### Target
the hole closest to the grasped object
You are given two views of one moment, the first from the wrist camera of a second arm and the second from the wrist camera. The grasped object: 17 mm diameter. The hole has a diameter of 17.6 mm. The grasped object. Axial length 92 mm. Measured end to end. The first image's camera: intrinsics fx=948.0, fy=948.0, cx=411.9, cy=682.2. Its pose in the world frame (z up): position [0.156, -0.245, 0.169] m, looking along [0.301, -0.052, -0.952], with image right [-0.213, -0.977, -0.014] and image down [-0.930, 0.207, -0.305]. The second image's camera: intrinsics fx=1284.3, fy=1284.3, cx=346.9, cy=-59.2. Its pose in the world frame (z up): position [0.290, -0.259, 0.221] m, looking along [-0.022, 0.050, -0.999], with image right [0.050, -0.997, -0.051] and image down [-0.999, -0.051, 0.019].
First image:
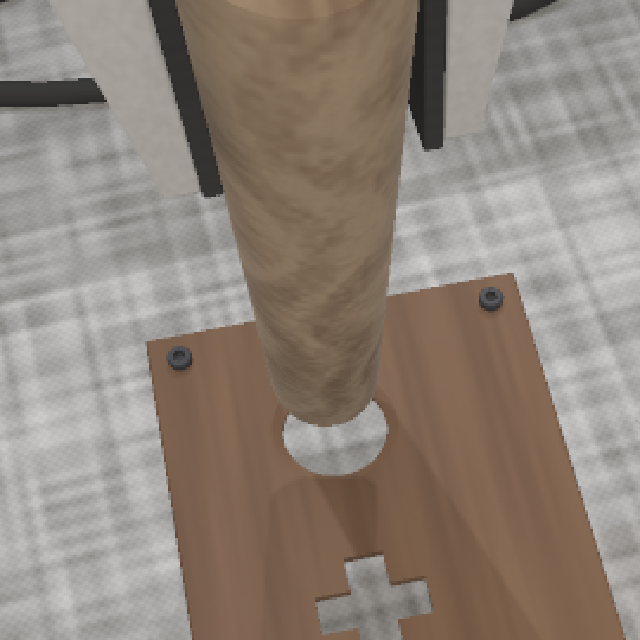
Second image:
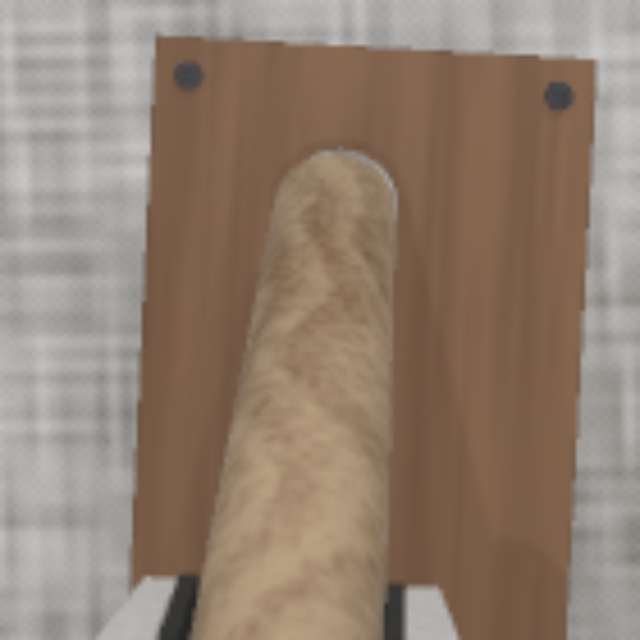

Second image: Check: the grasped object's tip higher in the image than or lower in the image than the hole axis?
higher
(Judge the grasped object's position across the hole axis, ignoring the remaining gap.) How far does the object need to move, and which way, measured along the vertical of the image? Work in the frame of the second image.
2.7 mm toward the bottom
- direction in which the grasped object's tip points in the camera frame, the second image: [0.05, -0.34, 0.94]
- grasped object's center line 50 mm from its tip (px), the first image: (313, 217)
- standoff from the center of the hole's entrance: 11.2 mm
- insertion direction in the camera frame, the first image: [0.01, 0.31, 0.95]
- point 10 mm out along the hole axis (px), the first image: (328, 391)
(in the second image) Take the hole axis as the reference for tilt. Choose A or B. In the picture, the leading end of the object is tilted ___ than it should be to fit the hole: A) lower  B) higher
B
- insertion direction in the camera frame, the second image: [0.05, -0.02, 1.00]
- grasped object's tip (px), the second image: (335, 208)
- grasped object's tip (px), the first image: (324, 372)
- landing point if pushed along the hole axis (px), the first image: (331, 413)
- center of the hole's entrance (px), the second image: (339, 209)
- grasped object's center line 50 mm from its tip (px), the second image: (307, 465)
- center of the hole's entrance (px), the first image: (334, 426)
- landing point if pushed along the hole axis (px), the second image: (339, 191)
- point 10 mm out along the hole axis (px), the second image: (335, 225)
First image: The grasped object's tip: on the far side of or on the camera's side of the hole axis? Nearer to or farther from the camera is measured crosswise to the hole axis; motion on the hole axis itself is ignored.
far side
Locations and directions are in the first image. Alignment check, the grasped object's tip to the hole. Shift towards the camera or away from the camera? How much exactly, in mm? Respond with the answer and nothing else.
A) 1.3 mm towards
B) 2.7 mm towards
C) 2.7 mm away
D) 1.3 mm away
B
